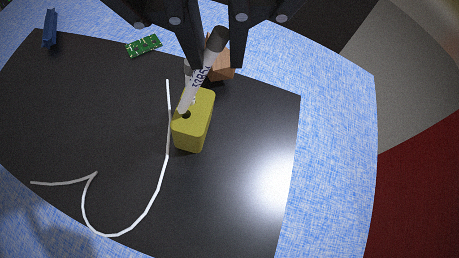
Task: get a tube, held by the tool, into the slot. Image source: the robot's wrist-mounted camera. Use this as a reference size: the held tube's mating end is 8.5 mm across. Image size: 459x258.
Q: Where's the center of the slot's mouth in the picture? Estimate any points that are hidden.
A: [185, 114]
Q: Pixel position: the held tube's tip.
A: [180, 113]
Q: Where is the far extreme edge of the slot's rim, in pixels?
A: [185, 109]
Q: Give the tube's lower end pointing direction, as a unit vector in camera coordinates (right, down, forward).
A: [-0.42, 0.38, 0.83]
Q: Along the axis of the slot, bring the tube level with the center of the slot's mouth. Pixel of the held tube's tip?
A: [180, 113]
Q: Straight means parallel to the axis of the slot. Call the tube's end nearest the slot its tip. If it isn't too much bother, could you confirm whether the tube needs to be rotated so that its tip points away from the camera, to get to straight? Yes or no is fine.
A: No
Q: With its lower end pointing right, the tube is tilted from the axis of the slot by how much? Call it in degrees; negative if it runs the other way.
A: -15
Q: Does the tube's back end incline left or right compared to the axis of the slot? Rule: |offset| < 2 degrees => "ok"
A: Right
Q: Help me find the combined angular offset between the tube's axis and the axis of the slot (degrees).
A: 15 degrees
